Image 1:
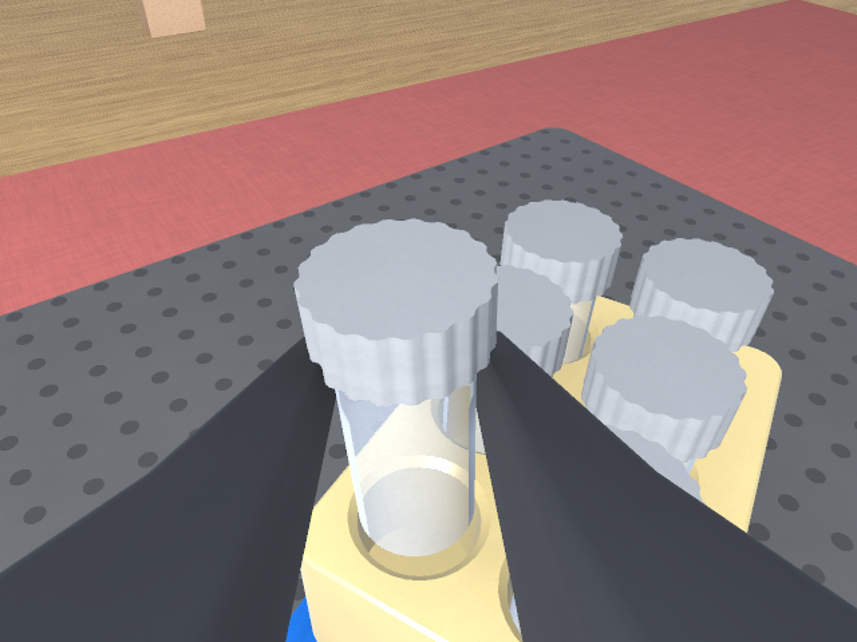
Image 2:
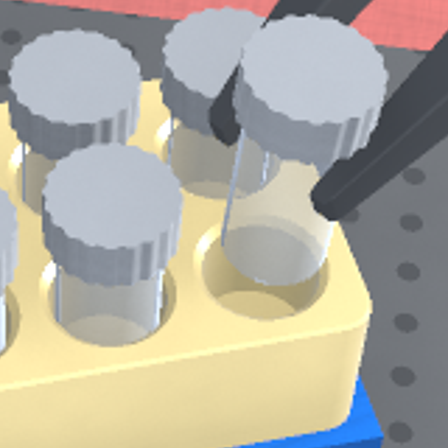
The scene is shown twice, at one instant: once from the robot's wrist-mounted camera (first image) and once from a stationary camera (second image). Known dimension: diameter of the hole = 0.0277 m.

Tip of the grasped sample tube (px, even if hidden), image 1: (416, 505)
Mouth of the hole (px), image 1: (419, 512)
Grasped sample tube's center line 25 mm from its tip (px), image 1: (410, 428)
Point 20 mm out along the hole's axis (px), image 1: (421, 456)
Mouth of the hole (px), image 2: (261, 265)
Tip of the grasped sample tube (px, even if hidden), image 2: (273, 244)
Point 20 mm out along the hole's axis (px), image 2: (269, 210)
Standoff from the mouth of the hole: 6.4 mm
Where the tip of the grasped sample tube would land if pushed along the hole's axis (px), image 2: (270, 261)
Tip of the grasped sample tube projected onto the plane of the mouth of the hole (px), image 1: (416, 522)
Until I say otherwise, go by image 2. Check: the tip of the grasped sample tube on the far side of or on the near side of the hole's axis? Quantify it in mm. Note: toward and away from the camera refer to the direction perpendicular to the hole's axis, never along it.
1.5 mm to the far side
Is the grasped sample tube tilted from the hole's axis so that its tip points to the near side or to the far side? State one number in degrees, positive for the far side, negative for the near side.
2
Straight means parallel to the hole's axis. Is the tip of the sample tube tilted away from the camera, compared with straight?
Yes
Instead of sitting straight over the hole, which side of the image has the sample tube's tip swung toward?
Left
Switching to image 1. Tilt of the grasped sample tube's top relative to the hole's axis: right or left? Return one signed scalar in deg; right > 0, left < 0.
-4
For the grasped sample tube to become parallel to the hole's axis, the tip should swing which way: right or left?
Left
